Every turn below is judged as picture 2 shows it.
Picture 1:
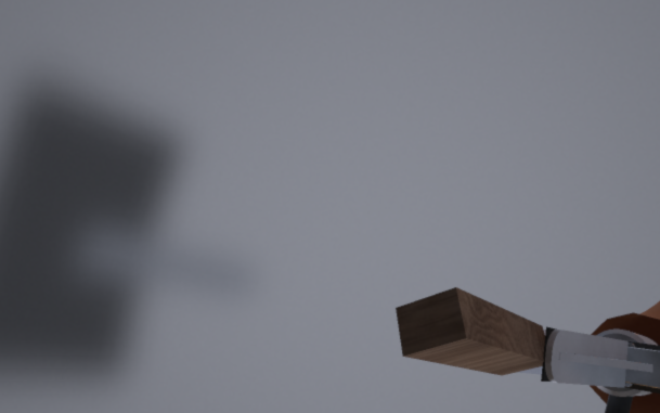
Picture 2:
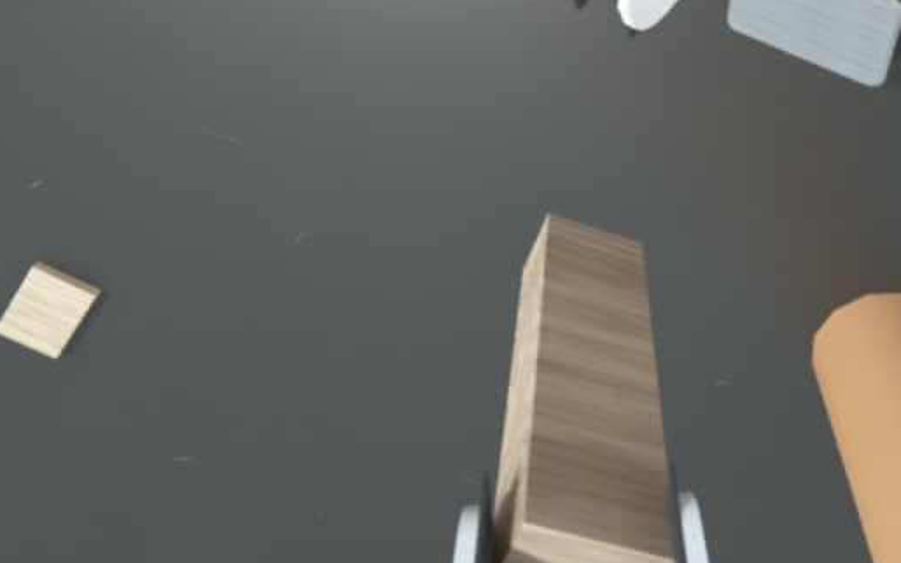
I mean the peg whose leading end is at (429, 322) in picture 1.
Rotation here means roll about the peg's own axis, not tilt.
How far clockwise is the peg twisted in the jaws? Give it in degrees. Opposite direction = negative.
22
